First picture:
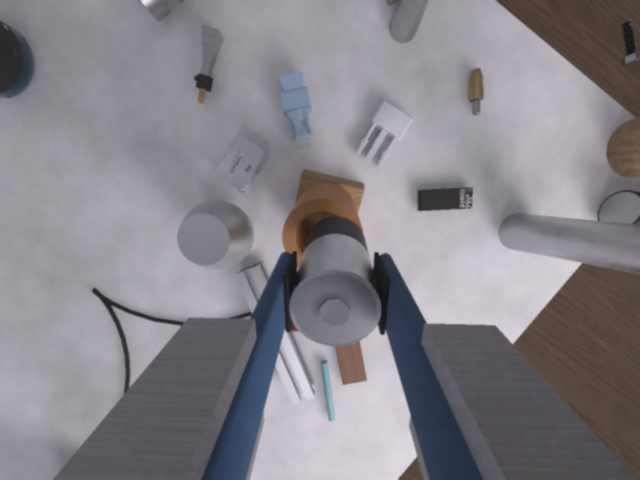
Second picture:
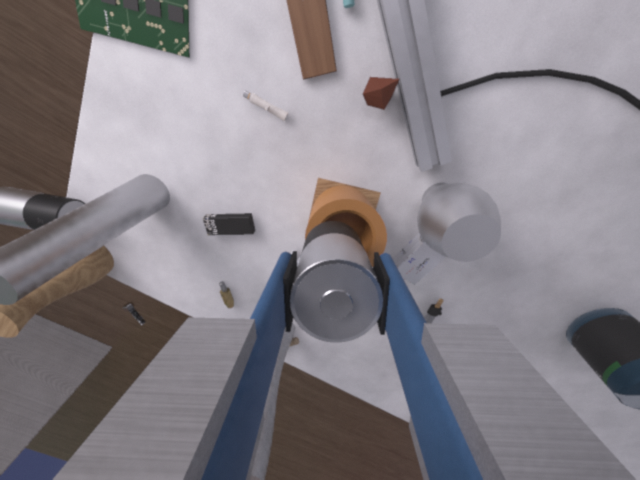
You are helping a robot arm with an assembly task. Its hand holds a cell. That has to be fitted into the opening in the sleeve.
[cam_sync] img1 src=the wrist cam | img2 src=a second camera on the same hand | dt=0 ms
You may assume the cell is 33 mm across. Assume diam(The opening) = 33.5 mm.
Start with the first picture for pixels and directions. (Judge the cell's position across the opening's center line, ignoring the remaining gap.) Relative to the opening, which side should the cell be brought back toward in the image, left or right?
Left
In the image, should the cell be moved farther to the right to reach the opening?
No
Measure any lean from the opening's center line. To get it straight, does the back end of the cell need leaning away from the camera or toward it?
Toward the camera
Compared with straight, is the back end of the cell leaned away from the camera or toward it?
Away from the camera
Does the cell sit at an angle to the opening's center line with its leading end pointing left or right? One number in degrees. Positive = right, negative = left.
1
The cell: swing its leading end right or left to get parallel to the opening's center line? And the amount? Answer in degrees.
left, 1°
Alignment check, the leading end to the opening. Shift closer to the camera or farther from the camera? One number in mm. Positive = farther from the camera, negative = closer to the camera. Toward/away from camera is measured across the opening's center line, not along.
2
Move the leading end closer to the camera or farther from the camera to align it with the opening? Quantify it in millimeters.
farther, 2 mm
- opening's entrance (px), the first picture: (322, 238)
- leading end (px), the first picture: (335, 244)
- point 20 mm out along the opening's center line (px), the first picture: (321, 251)
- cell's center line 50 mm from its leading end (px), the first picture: (335, 293)
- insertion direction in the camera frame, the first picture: [0.05, -0.34, 0.94]
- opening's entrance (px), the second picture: (345, 239)
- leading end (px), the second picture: (332, 249)
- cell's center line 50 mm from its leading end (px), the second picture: (335, 289)
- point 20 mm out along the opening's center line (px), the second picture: (347, 251)
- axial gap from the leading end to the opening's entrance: 13 mm
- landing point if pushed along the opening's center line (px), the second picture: (332, 241)
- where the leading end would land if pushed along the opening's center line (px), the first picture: (335, 236)
